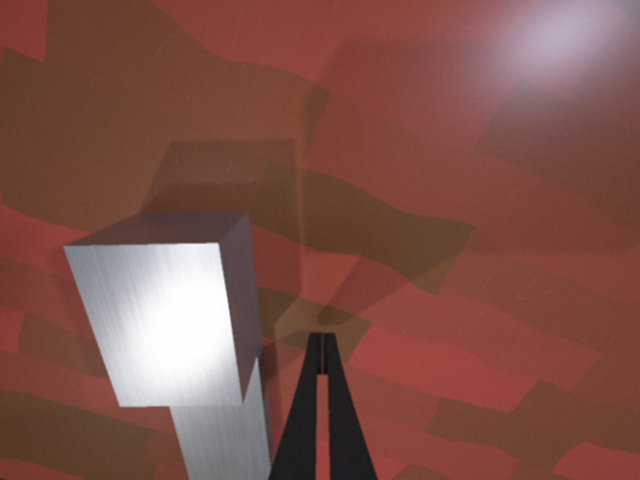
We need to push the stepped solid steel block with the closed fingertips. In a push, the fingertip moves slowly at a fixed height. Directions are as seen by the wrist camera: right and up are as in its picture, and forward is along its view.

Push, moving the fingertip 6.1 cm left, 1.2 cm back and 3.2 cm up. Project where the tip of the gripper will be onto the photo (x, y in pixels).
(190, 274)

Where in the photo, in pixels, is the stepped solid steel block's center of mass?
(201, 346)

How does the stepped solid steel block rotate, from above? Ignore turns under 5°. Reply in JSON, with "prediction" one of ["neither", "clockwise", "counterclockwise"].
{"prediction": "counterclockwise"}

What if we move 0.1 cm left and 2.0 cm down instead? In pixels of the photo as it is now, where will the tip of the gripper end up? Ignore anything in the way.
(320, 376)
